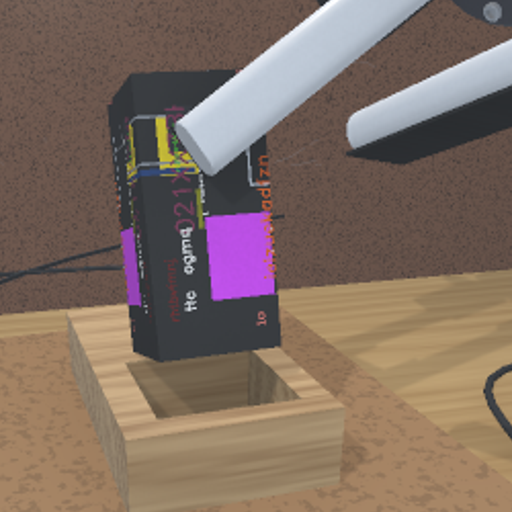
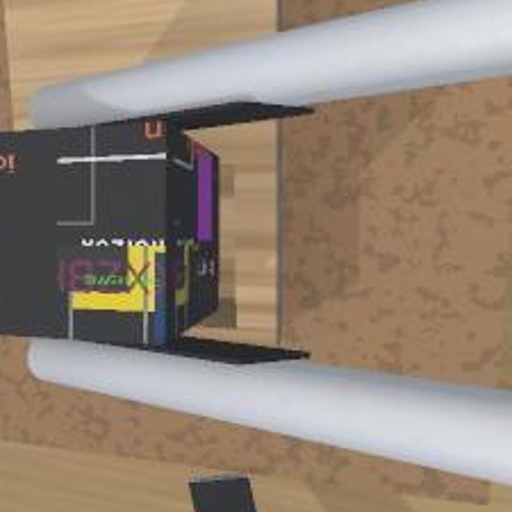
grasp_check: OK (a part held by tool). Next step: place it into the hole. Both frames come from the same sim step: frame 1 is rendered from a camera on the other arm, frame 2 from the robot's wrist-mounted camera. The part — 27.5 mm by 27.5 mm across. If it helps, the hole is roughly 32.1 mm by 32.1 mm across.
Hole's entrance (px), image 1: x=207, y=379
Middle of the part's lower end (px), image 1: x=203, y=349
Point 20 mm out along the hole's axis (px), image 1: x=207, y=295
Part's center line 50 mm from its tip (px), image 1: x=182, y=124
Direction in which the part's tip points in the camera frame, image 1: [0.10, 0.98, 0.16]
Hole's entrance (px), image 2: x=144, y=247
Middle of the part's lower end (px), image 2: x=139, y=233
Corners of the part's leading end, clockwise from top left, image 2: x=66, y=163, x=220, y=157, x=218, y=309, x=66, y=303
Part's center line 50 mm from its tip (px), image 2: x=69, y=233
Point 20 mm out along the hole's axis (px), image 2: x=123, y=280
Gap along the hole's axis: 5.7 mm
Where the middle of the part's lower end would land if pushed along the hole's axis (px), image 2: x=145, y=225
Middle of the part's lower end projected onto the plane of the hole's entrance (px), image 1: x=203, y=371
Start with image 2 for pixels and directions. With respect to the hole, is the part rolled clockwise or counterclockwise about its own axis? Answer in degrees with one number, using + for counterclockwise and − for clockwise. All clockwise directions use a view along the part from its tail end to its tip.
0
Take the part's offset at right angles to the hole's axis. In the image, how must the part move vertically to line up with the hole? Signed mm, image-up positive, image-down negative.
-4.5 mm
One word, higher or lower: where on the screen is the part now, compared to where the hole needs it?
higher
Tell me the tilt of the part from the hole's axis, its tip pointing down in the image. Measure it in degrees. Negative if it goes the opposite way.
16
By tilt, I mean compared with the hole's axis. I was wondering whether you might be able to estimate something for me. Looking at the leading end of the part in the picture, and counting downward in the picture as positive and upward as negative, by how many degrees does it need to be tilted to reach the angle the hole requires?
-16°
